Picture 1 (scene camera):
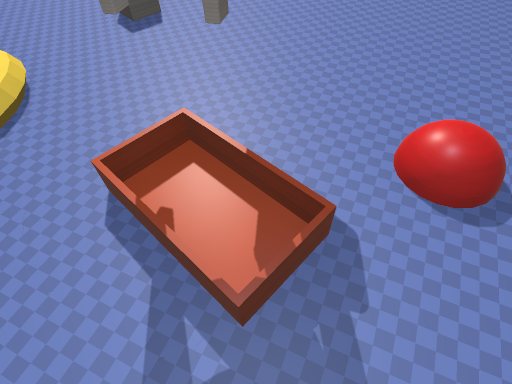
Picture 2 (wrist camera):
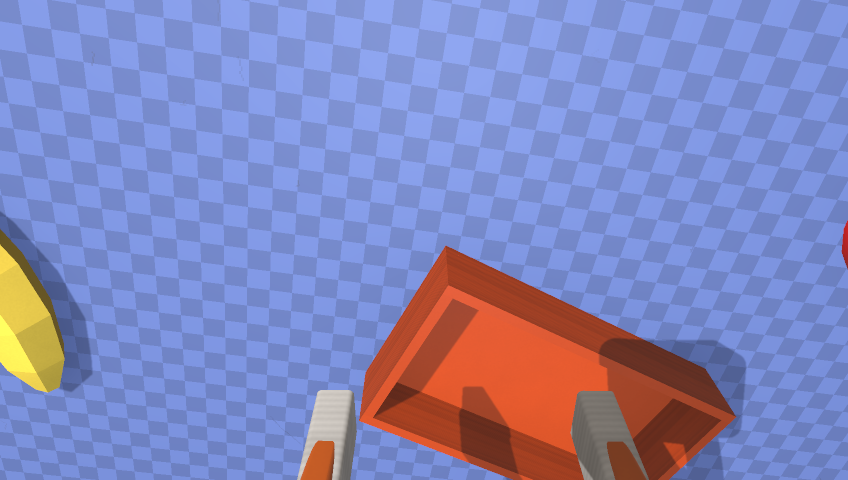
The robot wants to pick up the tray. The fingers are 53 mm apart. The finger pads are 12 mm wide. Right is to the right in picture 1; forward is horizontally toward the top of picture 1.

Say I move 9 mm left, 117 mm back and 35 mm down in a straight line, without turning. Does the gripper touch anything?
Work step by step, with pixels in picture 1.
Path of the gripper's tip: (165, 13) to (113, 224)
Height above the table: 89 mm to 54 mm
Nothing is in the way.
Answer: No
